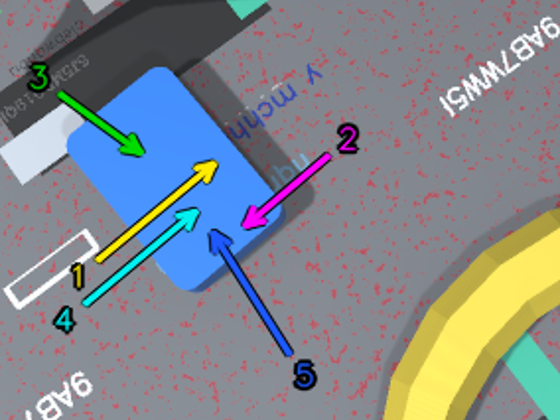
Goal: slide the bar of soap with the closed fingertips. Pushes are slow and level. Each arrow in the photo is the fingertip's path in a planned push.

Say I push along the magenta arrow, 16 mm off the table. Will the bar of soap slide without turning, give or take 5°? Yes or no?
No
